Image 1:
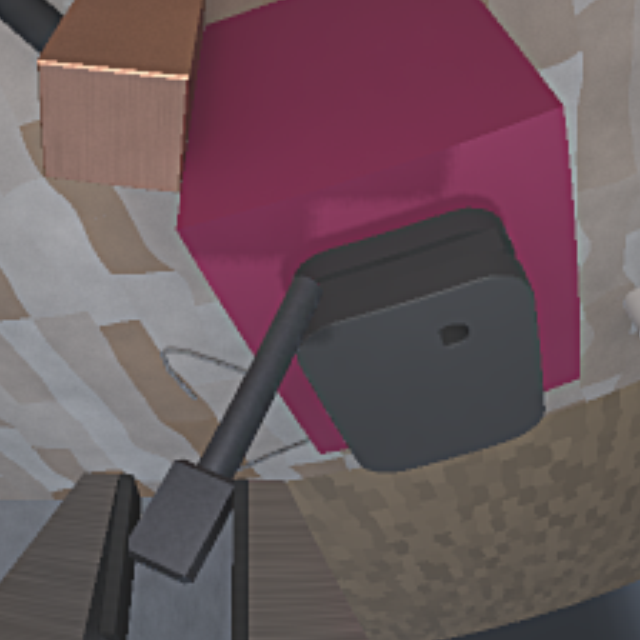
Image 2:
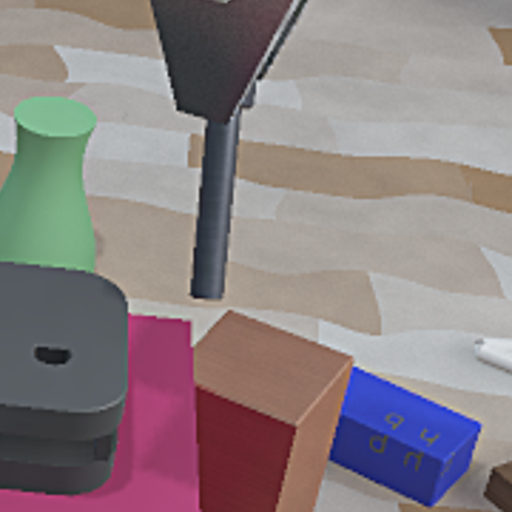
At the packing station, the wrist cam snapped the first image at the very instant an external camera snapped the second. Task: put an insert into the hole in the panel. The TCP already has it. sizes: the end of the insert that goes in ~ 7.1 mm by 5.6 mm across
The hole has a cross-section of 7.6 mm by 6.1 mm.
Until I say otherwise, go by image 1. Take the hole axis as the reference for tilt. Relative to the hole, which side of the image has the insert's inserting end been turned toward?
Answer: Right
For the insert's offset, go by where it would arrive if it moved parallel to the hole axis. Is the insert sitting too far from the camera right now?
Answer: No
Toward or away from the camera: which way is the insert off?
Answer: Toward the camera
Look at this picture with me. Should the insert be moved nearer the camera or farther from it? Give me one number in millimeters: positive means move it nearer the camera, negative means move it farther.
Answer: -29 mm
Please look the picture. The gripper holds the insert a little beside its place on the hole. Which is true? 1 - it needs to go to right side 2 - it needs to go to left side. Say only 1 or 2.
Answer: 1
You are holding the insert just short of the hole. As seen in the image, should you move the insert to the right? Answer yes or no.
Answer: Yes
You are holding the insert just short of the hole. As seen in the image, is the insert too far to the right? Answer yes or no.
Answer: No
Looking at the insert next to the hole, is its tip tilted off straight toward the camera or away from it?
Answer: Its tip is tilted off toward the camera.
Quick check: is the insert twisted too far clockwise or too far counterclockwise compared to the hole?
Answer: clockwise
